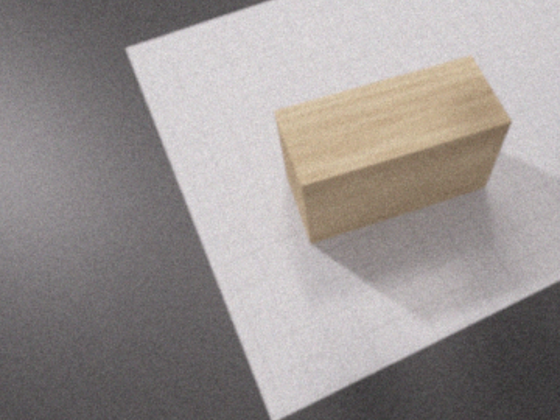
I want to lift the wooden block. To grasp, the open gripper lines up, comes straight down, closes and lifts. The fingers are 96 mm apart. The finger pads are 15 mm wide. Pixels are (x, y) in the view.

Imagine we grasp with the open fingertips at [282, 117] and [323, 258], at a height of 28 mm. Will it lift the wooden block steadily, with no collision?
Yes.
